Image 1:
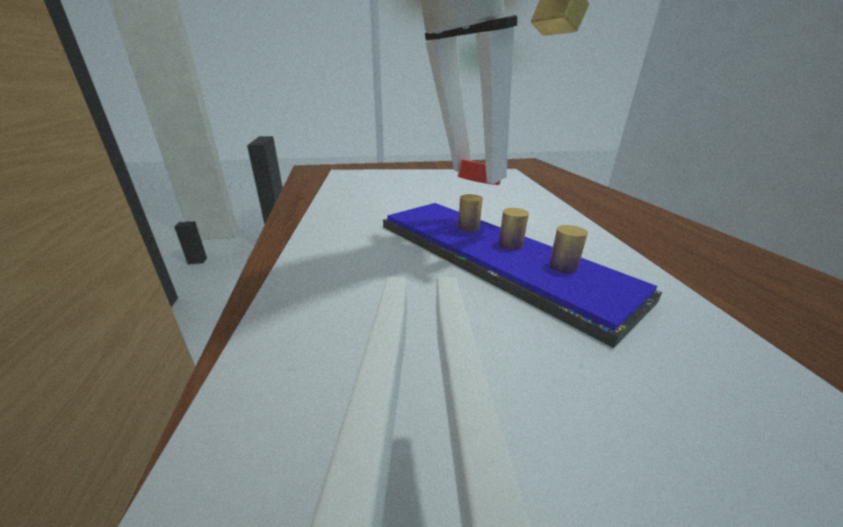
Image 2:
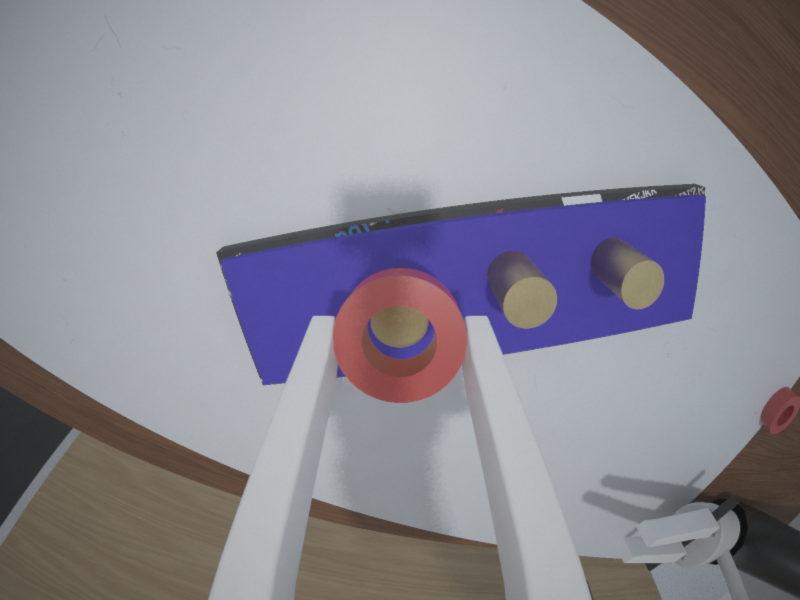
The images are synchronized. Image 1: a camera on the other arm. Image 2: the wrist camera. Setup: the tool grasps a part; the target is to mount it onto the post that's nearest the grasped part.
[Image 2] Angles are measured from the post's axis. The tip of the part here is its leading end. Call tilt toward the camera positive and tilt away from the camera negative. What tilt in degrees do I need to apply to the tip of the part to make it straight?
+12°
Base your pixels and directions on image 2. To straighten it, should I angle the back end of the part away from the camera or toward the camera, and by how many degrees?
Away from the camera, 12 degrees
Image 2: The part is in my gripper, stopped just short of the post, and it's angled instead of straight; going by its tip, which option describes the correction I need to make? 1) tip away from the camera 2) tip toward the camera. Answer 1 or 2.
2
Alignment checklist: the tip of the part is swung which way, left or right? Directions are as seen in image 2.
right
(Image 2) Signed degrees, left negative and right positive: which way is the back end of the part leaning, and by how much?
-2°
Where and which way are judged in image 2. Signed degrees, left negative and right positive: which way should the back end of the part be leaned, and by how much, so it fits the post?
+2°
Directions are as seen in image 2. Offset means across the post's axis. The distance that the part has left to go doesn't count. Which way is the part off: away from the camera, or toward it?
toward
